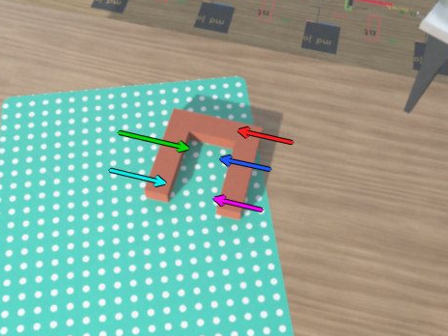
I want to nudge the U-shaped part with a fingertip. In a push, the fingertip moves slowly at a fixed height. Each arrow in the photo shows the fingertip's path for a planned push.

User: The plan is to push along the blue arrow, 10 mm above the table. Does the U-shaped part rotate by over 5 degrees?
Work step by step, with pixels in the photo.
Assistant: The push goes from [269, 169] to [221, 159].
In the photo, it goes mostly left.
The center of mass is at [207, 155].
The push's line passes through the center of mass.
Pushing left, through the center of mass, slides it with almost no turn.
Answer: No.
